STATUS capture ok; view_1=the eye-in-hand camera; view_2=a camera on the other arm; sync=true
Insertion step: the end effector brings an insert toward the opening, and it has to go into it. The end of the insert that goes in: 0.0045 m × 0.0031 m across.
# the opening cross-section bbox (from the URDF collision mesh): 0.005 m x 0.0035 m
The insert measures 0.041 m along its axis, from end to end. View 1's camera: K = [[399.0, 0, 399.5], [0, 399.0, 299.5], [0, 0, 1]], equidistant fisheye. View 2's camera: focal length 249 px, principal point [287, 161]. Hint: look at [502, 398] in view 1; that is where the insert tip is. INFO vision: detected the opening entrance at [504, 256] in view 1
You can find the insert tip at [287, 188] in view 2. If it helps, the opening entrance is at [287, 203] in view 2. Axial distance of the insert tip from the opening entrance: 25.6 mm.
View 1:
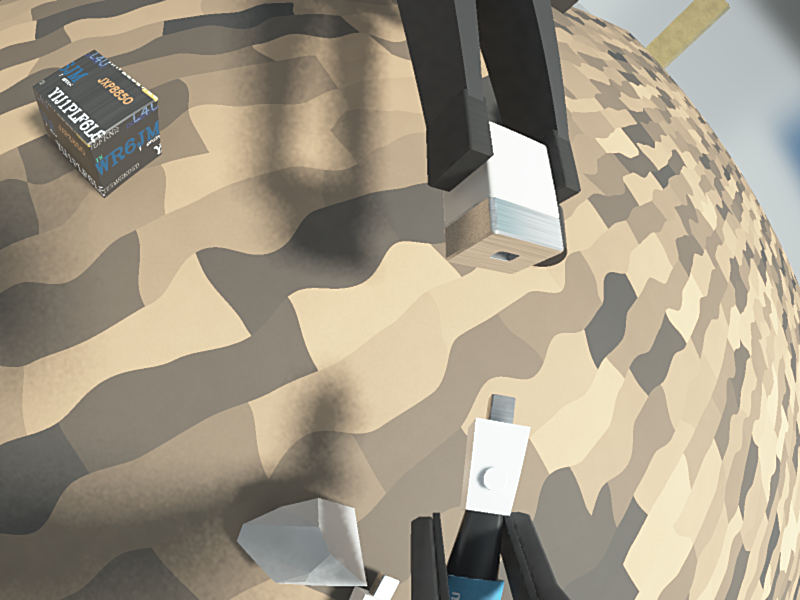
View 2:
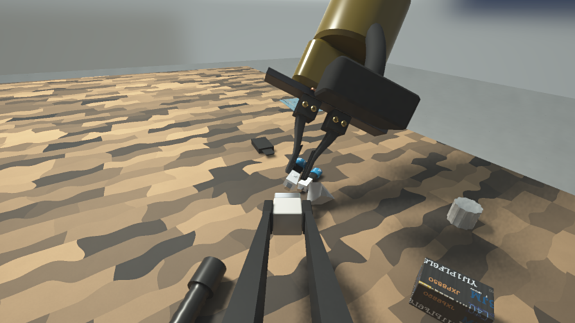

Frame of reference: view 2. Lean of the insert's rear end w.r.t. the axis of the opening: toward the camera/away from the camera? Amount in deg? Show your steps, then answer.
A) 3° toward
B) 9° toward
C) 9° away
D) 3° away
Tip at [287, 188]
30 mm back along its center line: [298, 168]
If it were straight, that would be at [287, 172]
The difference has a component of 5.1 px toward the camera
At about 1.05 px/mm, that's 5.1 / 1.05 = 4.9 mm
Its rear end leans asin(4.9 / 30) = 9° that way, so its tip points away from the camera
Answer: B

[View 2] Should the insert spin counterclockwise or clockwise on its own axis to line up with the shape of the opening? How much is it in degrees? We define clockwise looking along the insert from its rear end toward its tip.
Clockwise, 26°

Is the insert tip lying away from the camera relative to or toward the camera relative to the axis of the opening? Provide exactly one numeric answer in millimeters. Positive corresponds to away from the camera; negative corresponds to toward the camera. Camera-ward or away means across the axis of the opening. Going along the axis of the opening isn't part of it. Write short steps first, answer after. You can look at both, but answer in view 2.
View 2: tip at [287, 188], opening at [287, 203]
View 1: tip at [502, 398], opening at [504, 256]
Let g be the gap along the axis, d the offset away from view 2's camera, and s the offset to the right in view 2
s ≈ -0.2 mm
In view 2 it looks 10.8 mm out along the axis: 0.52 g - 0.85 d = 10.8
In view 1 it looks 24.8 mm out along the axis: 0.94 g + 0.27 d - 0.23 s = 24.8
Solving: g = 25.5 mm, d = 2.9 mm
Answer: 2.9

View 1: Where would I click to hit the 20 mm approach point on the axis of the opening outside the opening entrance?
[511, 365]

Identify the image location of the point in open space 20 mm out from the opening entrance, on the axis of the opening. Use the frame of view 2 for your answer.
[287, 188]

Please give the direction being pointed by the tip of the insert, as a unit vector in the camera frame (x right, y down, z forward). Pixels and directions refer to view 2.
[-0.31, 0.50, -0.81]

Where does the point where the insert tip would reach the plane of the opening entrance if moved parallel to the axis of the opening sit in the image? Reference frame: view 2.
[287, 206]

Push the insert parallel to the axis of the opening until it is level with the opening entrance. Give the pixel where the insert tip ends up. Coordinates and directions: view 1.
[495, 261]
